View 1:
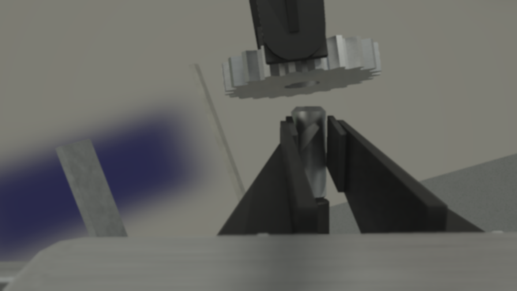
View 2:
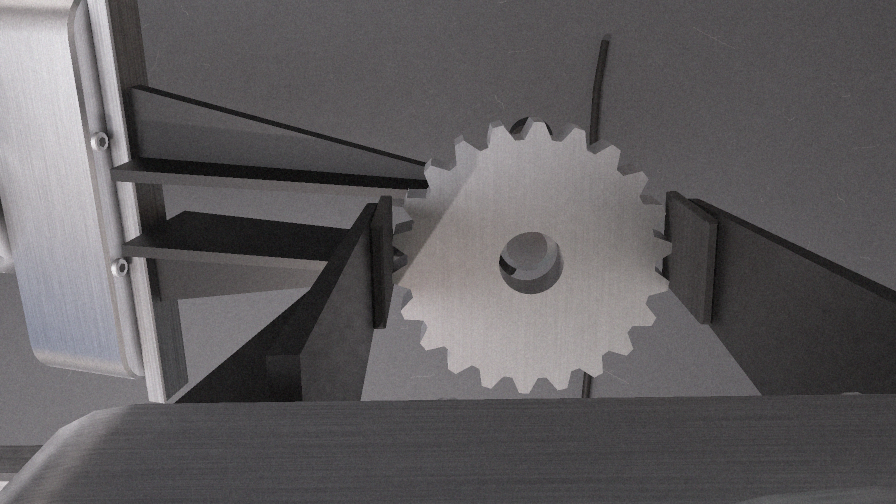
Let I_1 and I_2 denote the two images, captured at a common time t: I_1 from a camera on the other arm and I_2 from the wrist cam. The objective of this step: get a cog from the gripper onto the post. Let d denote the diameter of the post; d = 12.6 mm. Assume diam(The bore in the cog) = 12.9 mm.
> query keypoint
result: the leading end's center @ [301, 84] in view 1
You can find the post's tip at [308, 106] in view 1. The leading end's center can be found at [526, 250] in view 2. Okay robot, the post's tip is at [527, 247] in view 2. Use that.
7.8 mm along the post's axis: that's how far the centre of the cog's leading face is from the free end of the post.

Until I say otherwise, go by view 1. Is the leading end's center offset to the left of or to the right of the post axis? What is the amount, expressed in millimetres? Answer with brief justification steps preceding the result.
Leading end at [301, 84], post at [308, 106]
Gap along the axis ≈ 7.8 mm
Pushed straight on, it lands at [302, 106]
Its miss has a component of 6.1 px to the left
Scale that way ≈ 2.79 px/mm
Offset = 6.1 / 2.79 = 2.2 mm
Answer: Left, 2.2 mm

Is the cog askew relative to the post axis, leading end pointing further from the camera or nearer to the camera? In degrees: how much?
Nearer, 5 degrees

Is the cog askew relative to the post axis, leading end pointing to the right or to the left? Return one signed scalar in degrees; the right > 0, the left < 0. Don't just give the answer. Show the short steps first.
Leading end at [301, 84]
10 mm back along its center line: [298, 57]
If it were straight, that would be at [301, 56]
The difference has a component of 3.2 px to the left
At about 2.79 px/mm, that's 3.2 / 2.79 = 1.1 mm
Its rear end leans asin(1.1 / 10) = 6° that way, so its leading end points to the right
Answer: 6
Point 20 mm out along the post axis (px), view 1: [307, 50]
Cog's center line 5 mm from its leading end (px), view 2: [529, 256]
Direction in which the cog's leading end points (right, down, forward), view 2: [0.00, -0.25, 0.97]
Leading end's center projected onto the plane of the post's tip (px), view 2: [527, 238]

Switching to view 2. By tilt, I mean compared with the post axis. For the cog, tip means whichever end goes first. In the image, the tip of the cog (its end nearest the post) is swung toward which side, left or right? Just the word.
left

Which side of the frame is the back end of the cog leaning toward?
Right
